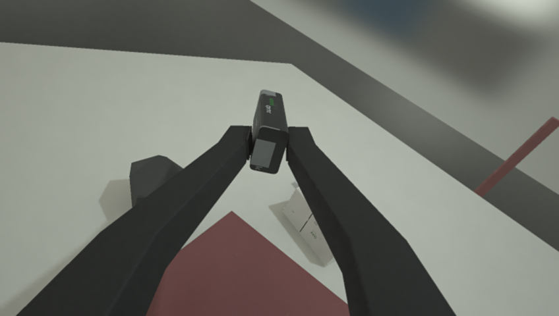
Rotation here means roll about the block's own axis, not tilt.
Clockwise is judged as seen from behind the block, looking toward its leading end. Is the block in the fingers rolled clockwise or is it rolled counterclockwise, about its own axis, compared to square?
Clockwise
